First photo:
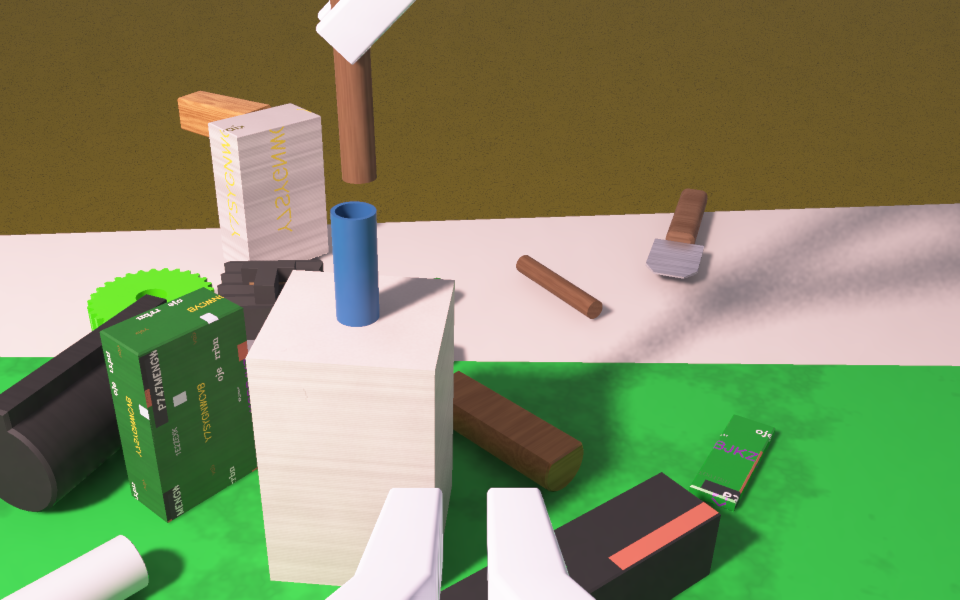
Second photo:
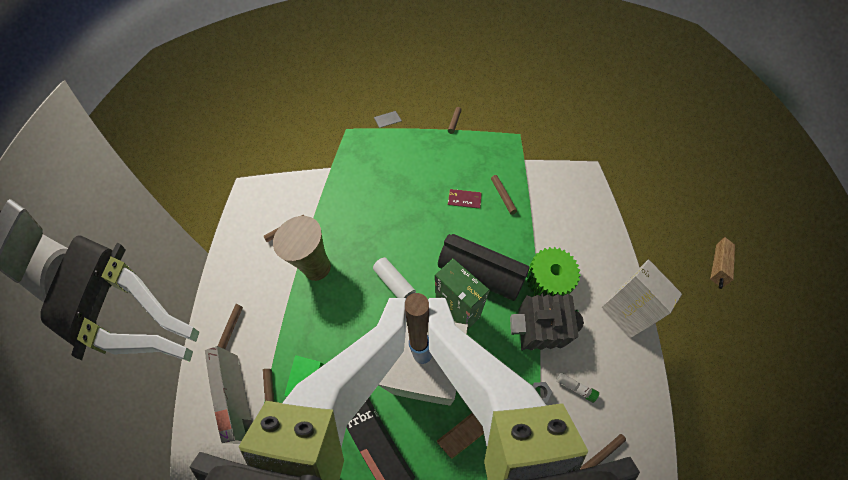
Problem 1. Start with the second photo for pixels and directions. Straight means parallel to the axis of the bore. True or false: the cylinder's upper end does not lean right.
false
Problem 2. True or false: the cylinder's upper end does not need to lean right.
true
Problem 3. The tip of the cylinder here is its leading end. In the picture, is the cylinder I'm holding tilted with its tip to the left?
Yes
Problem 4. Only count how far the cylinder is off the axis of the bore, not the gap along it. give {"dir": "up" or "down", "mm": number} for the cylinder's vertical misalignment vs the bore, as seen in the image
{"dir": "down", "mm": 2}
